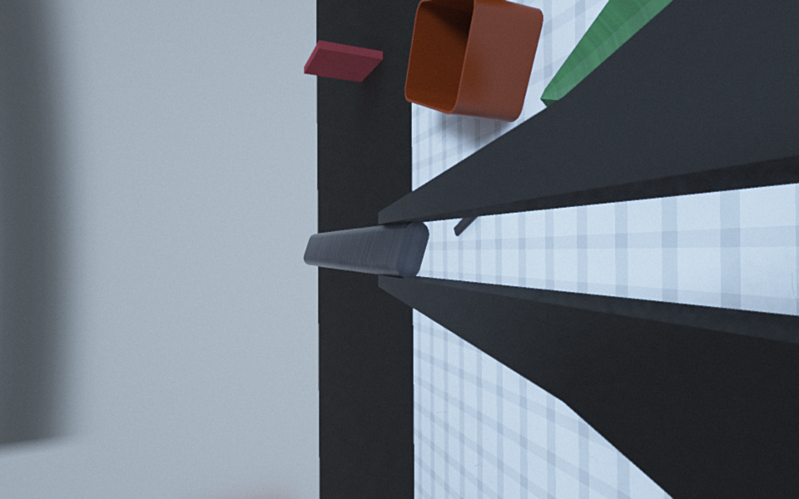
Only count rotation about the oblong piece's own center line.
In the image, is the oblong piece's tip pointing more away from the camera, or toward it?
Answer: away
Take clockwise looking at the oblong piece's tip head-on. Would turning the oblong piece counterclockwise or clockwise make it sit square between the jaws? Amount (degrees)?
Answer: clockwise, 18 degrees
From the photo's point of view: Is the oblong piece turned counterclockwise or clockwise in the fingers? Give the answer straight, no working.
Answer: clockwise
